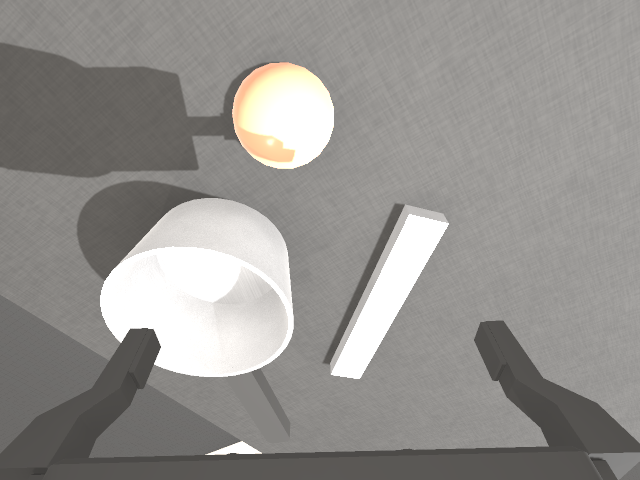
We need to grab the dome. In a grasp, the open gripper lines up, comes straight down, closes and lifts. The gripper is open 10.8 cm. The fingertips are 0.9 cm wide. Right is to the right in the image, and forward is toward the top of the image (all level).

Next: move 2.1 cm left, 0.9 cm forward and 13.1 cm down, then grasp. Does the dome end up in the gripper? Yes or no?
No
